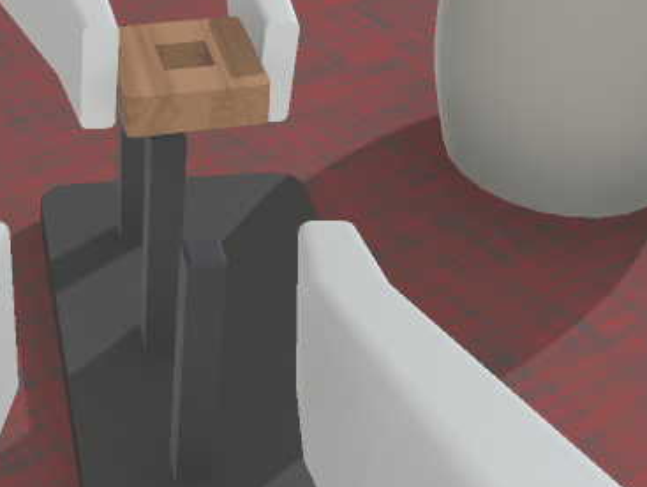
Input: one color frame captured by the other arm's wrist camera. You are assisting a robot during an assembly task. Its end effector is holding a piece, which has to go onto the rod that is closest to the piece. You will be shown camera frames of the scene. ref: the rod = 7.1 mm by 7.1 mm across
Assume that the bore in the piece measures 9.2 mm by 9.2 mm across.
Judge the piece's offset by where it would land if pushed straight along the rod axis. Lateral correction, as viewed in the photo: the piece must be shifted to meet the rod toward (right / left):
Left
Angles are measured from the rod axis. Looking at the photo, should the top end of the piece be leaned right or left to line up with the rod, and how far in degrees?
Right, 3°
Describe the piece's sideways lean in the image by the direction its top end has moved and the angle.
Left, 3°
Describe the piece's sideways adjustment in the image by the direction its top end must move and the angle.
Right, 3°
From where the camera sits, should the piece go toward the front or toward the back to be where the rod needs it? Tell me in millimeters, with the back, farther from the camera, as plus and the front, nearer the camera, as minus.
+12.6 mm
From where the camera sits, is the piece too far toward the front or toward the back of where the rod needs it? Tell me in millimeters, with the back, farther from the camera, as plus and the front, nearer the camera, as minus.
-12.6 mm
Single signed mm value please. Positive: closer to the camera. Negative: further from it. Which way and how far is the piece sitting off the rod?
12.6
